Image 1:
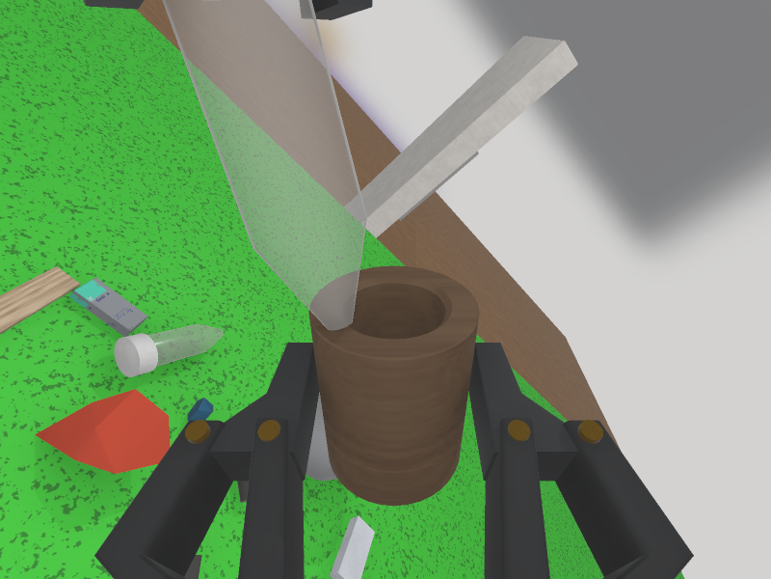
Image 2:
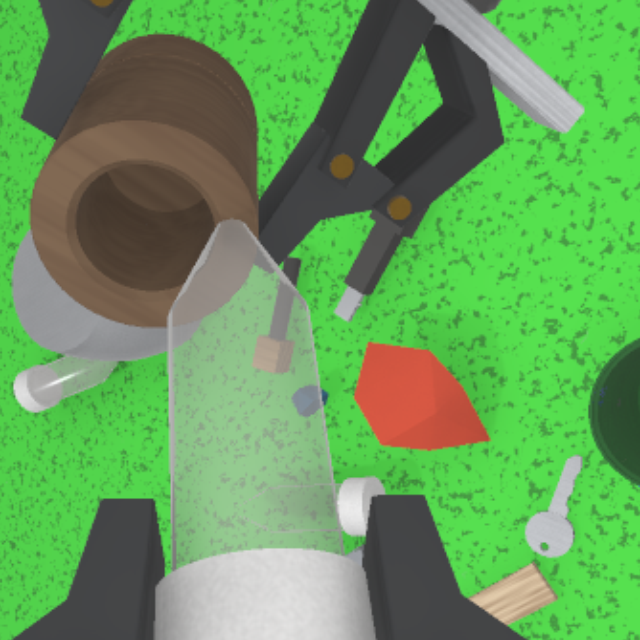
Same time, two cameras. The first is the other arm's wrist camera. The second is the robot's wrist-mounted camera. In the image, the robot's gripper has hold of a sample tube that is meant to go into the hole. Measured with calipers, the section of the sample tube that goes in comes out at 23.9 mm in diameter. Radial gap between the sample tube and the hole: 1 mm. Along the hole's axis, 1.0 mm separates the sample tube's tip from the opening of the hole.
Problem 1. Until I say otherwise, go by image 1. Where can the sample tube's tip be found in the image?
[339, 324]
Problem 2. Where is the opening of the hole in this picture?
[394, 303]
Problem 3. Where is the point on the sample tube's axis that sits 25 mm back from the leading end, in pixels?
[305, 214]
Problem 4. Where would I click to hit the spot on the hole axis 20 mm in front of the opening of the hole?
[394, 227]
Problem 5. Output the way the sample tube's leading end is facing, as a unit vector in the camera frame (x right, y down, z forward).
[0.23, 0.91, 0.33]
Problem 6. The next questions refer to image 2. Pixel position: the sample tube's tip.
[231, 231]
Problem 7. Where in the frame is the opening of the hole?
[145, 235]
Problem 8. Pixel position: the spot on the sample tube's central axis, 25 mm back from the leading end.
[240, 339]
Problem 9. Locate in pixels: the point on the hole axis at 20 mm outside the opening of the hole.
[132, 293]
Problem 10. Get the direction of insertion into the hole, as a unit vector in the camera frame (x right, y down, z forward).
[-0.01, -0.66, 0.75]
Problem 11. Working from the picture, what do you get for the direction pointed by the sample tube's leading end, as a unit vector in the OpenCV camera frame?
[-0.08, -0.85, 0.53]
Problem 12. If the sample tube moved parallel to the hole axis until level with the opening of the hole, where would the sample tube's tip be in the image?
[231, 228]
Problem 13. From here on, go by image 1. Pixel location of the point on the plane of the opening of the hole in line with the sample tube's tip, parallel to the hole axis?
[340, 328]
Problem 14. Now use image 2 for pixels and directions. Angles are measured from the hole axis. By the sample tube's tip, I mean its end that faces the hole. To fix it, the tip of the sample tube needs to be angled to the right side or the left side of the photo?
It needs to be angled to the right side.
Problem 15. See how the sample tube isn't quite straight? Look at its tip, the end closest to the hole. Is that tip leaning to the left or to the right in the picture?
Left
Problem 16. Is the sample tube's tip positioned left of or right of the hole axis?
Right
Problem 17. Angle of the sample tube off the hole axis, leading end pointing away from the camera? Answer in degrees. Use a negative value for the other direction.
-16
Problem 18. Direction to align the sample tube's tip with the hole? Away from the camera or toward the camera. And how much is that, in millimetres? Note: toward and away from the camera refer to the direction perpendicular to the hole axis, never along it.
Away, 4.2 mm
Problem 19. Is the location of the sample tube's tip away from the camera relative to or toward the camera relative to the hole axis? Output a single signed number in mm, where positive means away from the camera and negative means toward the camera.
-4.2
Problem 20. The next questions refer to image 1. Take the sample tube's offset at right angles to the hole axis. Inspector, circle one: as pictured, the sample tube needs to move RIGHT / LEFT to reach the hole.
Right
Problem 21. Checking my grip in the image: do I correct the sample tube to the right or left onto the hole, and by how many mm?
Right, 13.0 mm
